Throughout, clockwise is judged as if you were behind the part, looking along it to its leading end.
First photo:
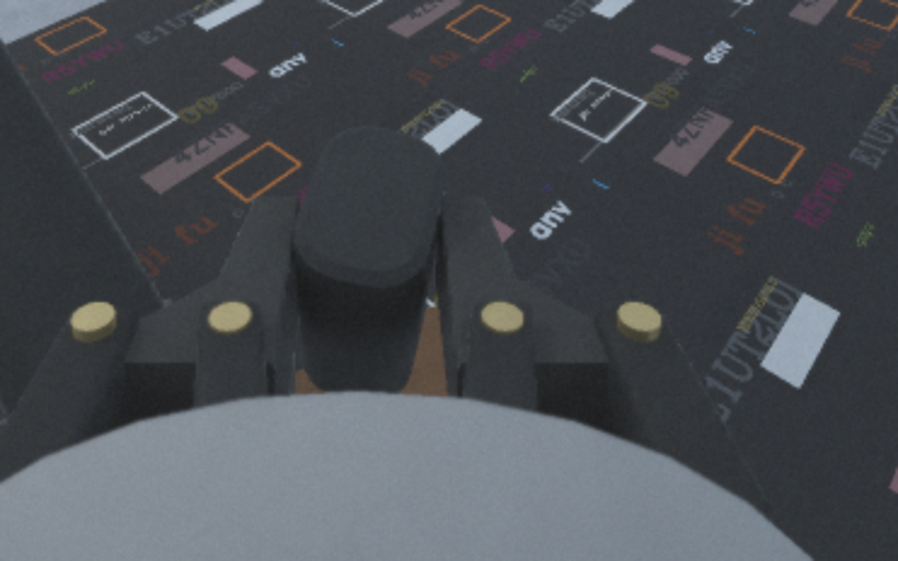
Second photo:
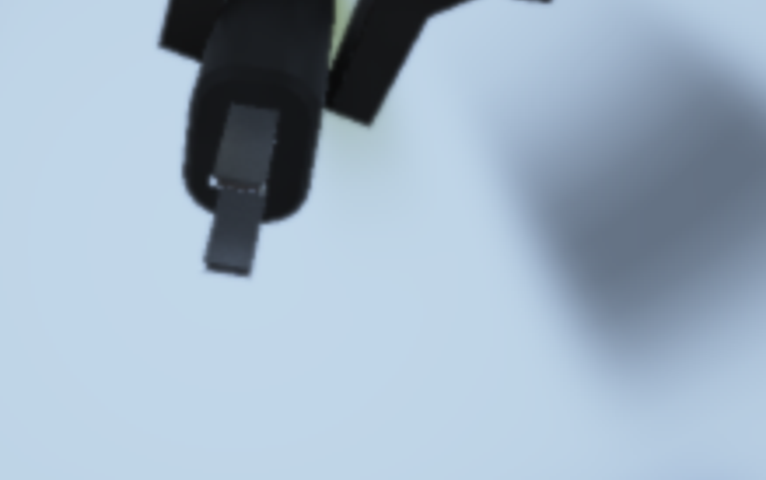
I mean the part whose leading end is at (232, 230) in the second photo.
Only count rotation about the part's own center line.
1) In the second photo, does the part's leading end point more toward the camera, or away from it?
toward
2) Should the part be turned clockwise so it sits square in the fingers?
no
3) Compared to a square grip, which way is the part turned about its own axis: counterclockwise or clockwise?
clockwise
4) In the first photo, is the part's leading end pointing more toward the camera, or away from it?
away
